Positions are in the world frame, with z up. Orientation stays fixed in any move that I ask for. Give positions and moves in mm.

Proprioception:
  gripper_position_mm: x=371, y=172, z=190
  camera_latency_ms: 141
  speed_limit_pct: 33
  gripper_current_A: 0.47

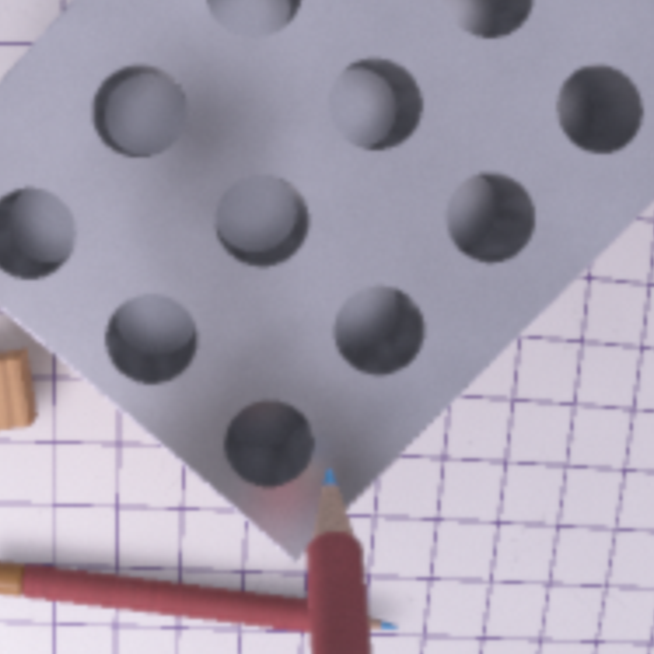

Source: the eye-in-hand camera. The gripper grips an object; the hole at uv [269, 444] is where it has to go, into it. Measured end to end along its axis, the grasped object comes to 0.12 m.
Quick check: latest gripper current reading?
0.47 A

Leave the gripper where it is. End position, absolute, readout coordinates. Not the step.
x=371, y=172, z=190
